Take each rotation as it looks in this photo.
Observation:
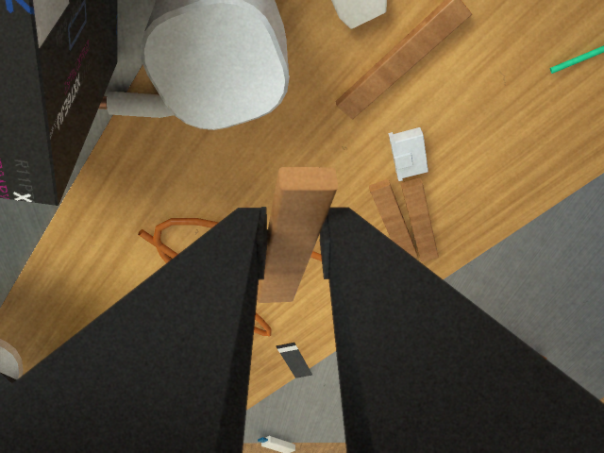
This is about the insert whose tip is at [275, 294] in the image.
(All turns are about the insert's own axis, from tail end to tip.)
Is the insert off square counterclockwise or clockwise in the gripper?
Counterclockwise
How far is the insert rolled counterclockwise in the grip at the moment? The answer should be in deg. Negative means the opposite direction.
5
